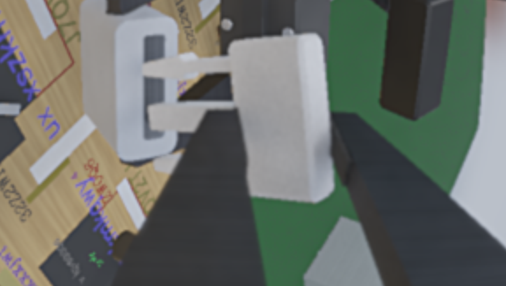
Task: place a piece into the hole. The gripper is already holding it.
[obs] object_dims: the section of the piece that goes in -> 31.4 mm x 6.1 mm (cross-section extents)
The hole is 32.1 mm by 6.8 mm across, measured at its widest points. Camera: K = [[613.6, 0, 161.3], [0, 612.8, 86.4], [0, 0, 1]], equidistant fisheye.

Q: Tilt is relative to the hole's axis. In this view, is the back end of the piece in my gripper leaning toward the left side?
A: No
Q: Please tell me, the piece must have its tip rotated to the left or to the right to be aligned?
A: To the right.
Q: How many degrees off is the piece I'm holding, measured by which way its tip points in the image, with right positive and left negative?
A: -23°
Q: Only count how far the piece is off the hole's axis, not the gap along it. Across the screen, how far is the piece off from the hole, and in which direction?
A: 5.8 mm to the left
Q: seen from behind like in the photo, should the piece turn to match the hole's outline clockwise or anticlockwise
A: anticlockwise
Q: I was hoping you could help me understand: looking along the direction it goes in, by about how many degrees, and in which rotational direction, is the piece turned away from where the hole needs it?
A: 2° clockwise
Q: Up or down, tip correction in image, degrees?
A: Up 15°
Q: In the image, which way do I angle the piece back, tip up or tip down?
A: Tip up
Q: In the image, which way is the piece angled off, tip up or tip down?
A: Tip down
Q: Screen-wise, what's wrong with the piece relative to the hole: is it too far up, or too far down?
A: It's too far down on the screen.
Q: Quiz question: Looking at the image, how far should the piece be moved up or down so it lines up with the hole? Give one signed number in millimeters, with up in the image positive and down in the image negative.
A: +1.6 mm
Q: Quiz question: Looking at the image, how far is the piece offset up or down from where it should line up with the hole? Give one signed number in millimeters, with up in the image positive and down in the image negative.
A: -1.6 mm
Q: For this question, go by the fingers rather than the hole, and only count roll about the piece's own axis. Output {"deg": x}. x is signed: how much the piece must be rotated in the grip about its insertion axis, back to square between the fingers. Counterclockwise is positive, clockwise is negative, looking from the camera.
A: {"deg": -12}
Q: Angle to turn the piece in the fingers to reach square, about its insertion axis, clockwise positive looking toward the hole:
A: +12°
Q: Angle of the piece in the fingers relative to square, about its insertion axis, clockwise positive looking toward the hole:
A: -12°
